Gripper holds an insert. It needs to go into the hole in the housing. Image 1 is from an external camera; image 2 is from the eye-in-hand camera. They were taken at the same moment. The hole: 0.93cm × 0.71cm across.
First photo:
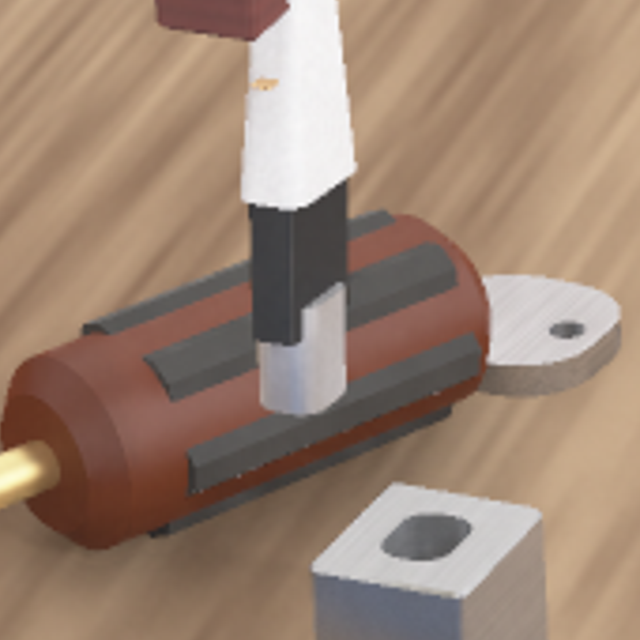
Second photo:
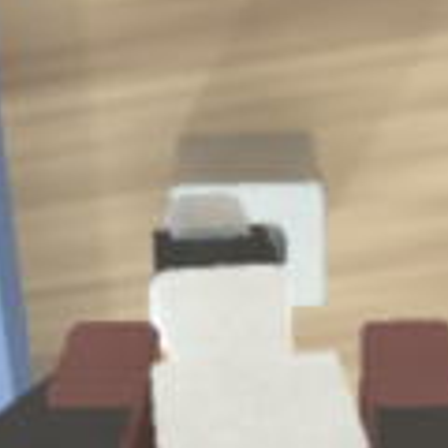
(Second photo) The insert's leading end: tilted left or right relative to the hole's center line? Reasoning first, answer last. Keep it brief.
Leading end at (205, 220)
30 mm back along its center line: (228, 341)
If it were straight, that would be at (199, 342)
The difference has a component of 29.6 px right
At about 11.41 px/mm, that's 29.6 / 11.41 = 2.6 mm
Its tail end leans asin(2.6 / 30) = 5° that way, so its leading end points left
So: Left
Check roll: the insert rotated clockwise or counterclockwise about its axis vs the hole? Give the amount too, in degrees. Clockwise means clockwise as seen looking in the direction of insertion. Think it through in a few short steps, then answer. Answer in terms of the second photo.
Across its leading end, its midline runs from (167, 222) to (243, 218)
Matched to the hole, that would run from (167, 222) to (243, 218)
So it's rolled about 0°
So: 0°
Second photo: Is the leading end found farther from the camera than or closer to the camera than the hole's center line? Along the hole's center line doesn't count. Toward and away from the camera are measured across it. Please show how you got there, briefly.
The second photo: leading end at (205, 220), hole at (248, 248)
The first photo: leading end at (302, 397), hole at (426, 537)
Let g be the gap along the axis, d the offset away from the second photo's camera, and s the offset to the right in the second photo
s ≈ -4.9 mm
In the second photo it looks -3.2 mm out along the axis: 0.38 g + 0.93 d + 0.04 s = -3.2
In the first photo it looks 13.5 mm out along the axis: 0.88 g - 0.23 d + 0.41 s = 13.5
Solving: g = 15.2 mm, d = -9.4 mm
So: Closer
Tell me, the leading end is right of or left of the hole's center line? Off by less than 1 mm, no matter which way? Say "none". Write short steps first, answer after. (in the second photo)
Leading end at (205, 220), hole at (248, 248)
Gap along the axis ≈ 15.1 mm
Pushed straight in, it lands at (207, 174)
Its miss has a component of 41.6 px left
Scale that way ≈ 8.42 px/mm
Offset = 41.6 / 8.42 = 4.9 mm
So: Left
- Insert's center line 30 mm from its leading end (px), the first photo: (296, 90)
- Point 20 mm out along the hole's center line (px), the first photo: (415, 345)
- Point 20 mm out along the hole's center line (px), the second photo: (250, 319)
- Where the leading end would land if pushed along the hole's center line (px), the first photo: (312, 541)
